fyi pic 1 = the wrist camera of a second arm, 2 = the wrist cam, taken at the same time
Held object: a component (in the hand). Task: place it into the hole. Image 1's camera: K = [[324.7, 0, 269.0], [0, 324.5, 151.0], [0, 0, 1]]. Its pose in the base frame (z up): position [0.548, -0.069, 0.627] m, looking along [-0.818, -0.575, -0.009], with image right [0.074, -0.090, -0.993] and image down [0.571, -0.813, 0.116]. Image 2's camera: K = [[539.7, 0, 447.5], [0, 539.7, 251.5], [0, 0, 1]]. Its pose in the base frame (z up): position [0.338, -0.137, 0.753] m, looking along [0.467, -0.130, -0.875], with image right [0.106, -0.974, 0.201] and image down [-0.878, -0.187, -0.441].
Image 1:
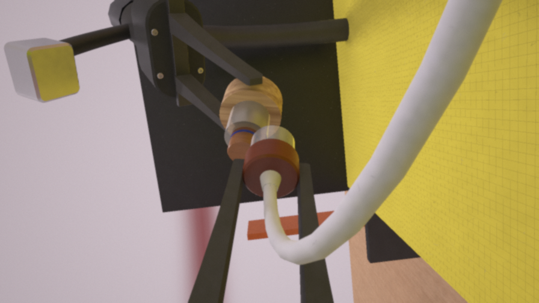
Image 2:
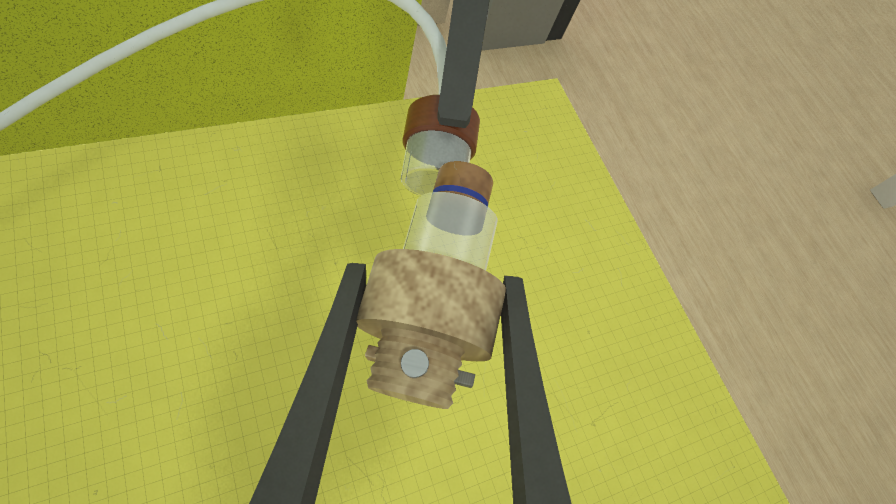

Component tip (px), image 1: (242, 153)
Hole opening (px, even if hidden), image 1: (273, 143)
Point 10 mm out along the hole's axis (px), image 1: (273, 131)
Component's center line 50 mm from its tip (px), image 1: (254, 96)
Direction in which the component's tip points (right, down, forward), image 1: [-0.07, 0.66, -0.74]
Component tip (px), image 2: (466, 175)
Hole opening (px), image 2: (433, 184)
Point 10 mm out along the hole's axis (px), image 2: (428, 215)
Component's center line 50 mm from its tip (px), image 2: (418, 360)
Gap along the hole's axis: 3 mm
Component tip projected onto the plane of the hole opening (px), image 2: (467, 165)
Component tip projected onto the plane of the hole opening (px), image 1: (242, 157)
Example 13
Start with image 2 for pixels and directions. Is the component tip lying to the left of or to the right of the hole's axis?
Right
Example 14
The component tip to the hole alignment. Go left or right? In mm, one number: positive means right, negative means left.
-9
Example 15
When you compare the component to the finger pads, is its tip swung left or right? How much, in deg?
Right, 10°
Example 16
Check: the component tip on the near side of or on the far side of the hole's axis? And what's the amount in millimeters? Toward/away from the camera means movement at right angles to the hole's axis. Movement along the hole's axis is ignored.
Near side, 14 mm
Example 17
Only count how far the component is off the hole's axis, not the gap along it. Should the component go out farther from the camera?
Yes
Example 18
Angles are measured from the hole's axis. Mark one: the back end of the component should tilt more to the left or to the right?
right
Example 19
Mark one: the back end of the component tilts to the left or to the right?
left
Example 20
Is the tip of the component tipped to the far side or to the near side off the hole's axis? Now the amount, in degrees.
Near side, 1°
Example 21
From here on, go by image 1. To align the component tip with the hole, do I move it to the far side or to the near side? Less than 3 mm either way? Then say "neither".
Near side
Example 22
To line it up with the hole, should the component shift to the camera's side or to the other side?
the camera's side
